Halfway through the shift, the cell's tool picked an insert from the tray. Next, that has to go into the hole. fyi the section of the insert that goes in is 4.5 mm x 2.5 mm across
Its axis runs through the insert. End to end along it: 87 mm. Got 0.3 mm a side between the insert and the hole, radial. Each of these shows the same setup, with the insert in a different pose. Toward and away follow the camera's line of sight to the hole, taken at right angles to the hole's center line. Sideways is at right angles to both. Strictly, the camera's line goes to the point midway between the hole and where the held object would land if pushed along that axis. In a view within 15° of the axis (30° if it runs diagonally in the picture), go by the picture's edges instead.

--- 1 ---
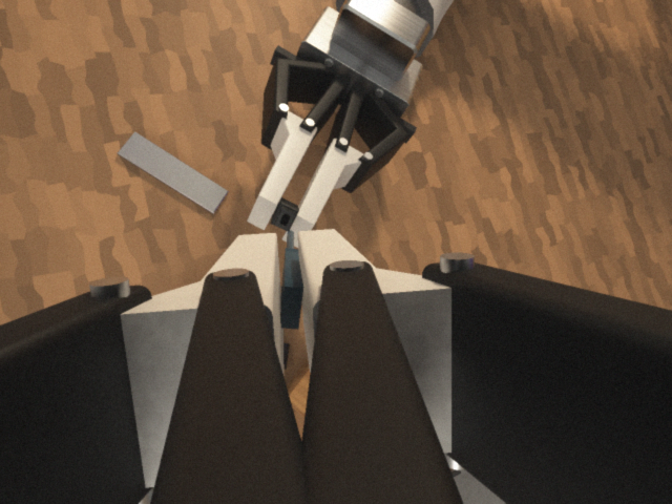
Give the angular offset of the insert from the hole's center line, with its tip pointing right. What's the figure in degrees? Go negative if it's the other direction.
0.8
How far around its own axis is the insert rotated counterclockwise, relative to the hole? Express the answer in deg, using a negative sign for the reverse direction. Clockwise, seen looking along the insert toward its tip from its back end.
19.1
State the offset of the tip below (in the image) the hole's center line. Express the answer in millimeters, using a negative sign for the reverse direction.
3
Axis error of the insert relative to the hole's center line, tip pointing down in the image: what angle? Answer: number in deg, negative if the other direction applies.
-0.1
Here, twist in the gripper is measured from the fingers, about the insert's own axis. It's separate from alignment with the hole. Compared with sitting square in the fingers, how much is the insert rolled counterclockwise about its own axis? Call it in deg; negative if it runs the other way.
-10.2
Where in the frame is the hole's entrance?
(285, 219)
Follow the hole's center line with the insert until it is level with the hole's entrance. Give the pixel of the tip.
(289, 226)
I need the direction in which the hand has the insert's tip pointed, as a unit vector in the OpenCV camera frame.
[-0.10, -0.19, 0.98]
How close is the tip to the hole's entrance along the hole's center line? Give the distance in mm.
Unclear when looking along the axis: probably 20 to 41 mm. A side view would settle it.

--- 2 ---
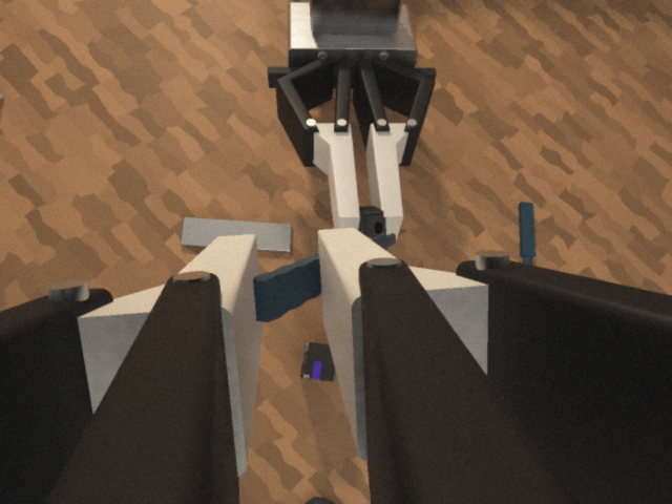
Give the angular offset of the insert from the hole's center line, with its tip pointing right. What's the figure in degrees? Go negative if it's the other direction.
31.1
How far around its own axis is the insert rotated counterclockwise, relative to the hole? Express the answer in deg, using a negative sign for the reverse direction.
0.0
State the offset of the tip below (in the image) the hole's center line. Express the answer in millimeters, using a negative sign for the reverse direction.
1
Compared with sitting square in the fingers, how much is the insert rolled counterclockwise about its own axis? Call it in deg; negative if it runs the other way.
-0.6
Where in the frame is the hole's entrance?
(378, 228)
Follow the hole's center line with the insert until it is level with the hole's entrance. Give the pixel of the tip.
(381, 230)
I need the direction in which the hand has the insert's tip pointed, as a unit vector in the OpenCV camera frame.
[0.42, -0.17, 0.89]
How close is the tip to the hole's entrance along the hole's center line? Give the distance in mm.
Unclear when looking along the axis: probably 16 to 36 mm. A side view would settle it.

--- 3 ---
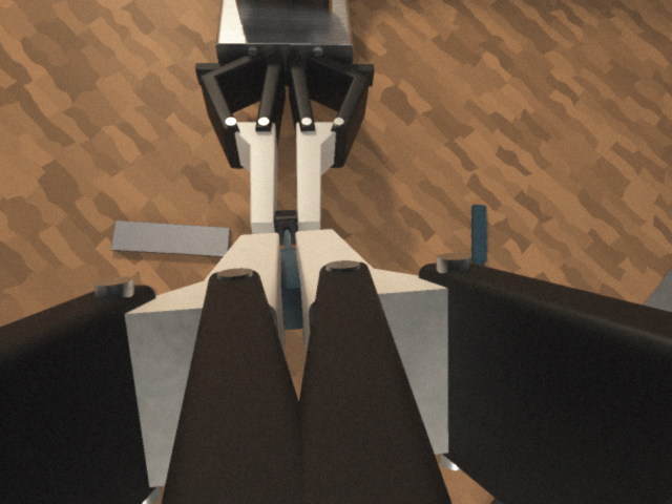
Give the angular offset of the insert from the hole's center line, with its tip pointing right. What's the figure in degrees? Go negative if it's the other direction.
0.0
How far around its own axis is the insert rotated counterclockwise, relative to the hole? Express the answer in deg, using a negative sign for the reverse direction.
0.0
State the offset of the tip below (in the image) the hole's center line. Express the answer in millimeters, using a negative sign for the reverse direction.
0
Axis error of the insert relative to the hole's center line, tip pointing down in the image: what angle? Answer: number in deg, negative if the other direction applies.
-0.4
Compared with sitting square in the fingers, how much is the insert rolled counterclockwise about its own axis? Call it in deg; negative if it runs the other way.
0.0
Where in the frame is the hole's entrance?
(287, 234)
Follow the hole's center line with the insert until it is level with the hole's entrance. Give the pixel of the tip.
(287, 233)
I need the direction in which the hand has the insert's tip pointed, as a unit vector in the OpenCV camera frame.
[-0.11, -0.20, 0.97]
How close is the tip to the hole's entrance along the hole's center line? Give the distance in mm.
Unclear when looking along the axis: probably 0 to 17 mm. A side view would settle it.

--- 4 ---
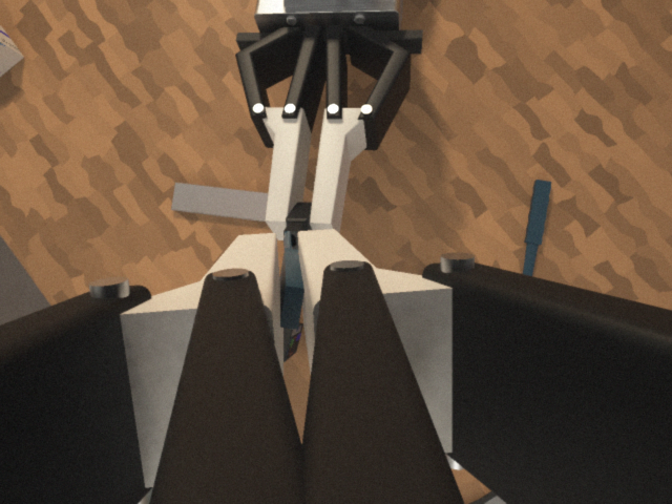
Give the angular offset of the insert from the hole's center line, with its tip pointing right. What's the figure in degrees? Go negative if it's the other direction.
-5.6
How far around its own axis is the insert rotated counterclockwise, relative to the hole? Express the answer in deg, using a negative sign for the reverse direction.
-12.6
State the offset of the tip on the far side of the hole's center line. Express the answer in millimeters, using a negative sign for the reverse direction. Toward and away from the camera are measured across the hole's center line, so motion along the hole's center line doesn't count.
-4
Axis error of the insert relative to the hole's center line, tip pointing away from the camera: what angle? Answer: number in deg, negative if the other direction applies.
17.0
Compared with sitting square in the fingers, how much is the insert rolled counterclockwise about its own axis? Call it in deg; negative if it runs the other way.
-12.6
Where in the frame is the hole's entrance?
(291, 240)
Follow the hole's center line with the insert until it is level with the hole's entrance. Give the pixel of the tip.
(291, 229)
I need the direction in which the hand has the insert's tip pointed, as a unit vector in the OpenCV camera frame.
[-0.11, -0.19, 0.97]
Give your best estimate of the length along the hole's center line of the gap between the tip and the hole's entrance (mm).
7 mm

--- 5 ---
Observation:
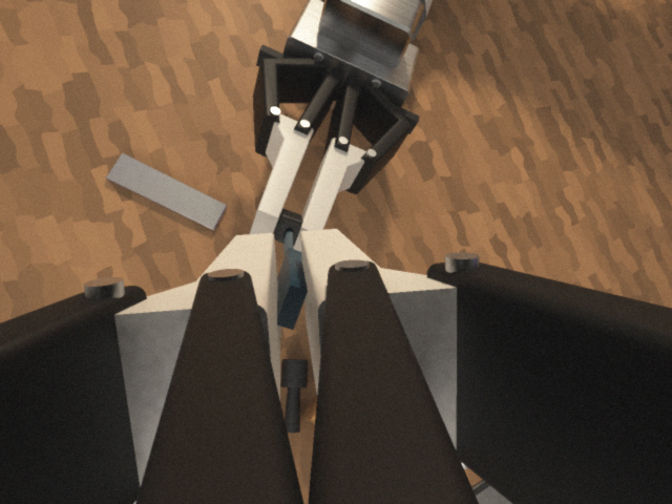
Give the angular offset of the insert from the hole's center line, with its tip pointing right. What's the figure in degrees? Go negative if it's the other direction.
0.2
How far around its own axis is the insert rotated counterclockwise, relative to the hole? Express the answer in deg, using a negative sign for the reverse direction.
0.0
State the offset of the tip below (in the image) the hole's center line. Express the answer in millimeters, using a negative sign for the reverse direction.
0
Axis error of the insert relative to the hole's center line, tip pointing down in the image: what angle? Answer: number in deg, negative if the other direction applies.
0.1
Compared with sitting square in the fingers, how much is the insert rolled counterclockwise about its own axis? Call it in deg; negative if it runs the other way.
-23.2
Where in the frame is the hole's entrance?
(288, 234)
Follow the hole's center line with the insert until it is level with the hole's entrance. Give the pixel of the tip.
(287, 234)
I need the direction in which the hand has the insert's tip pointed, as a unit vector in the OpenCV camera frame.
[-0.11, -0.19, 0.98]
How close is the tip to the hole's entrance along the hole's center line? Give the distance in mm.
Unclear when looking along the axis: probably 2 to 21 mm. A side view would settle it.

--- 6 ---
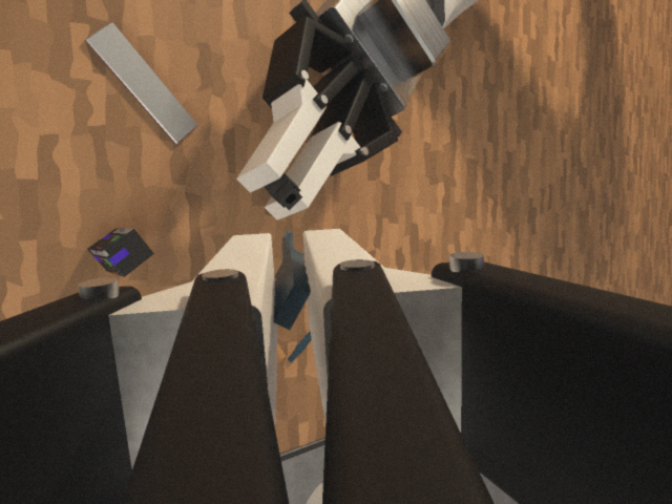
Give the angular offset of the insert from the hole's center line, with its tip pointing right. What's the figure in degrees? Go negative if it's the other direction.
11.0
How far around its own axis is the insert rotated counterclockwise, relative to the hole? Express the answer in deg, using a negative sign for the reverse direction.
16.5
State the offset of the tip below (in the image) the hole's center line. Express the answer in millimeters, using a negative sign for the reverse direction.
7
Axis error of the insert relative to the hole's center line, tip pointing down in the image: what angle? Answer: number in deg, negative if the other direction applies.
11.4
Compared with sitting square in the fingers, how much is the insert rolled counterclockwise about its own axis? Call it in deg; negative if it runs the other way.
-31.9
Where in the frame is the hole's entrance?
(291, 199)
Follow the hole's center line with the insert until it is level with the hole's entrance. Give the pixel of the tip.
(274, 216)
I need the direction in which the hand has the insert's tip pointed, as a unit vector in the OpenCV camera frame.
[-0.11, -0.19, 0.97]
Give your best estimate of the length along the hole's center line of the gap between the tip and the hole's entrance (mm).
25 mm

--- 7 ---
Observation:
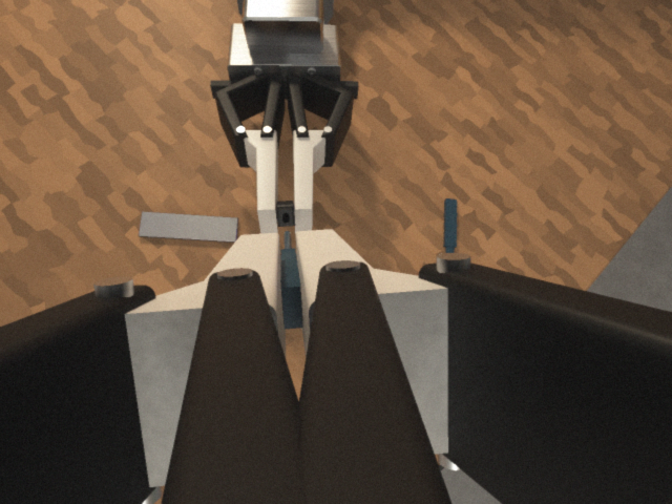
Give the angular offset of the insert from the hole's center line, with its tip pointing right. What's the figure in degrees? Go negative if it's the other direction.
0.0
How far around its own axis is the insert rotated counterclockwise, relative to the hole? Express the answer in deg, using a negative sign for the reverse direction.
0.0
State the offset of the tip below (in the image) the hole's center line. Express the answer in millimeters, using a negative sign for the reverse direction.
0
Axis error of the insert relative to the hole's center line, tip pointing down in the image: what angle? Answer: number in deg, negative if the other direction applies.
0.0
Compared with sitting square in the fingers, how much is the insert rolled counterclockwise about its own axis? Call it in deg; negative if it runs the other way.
0.0
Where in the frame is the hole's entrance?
(286, 218)
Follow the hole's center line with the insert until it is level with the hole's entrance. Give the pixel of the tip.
(286, 218)
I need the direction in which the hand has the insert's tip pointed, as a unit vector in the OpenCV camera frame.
[-0.11, -0.19, 0.97]
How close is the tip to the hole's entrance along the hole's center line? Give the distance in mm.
Unclear when looking along the axis: probably 50 to 75 mm. A side view would settle it.

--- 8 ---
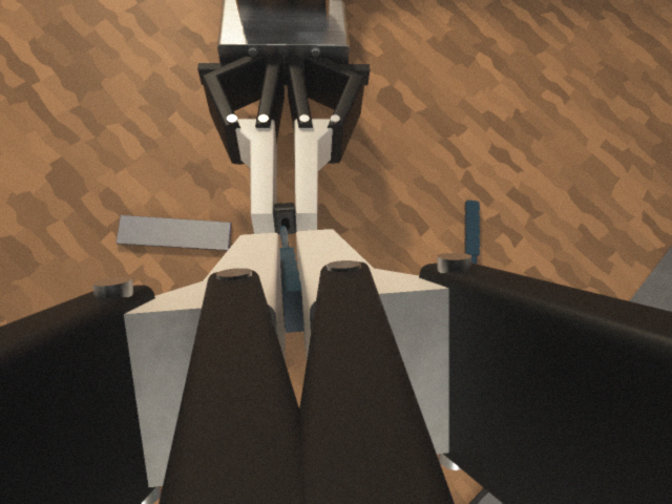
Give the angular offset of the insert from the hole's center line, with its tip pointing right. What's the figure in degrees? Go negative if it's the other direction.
-1.1
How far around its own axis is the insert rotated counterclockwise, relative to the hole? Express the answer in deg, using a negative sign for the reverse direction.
0.0
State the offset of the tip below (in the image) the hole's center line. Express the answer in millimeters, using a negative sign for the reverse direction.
1
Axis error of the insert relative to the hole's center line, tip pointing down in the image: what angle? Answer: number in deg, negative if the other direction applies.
-2.0
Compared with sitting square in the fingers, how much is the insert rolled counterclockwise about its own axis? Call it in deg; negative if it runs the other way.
0.0
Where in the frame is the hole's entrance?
(285, 224)
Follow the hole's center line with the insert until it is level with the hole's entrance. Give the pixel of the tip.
(283, 226)
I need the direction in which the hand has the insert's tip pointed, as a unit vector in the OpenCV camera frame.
[-0.13, -0.22, 0.97]
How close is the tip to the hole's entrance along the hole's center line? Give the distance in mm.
Unclear when looking along the axis: probably 9 to 29 mm. A side view would settle it.
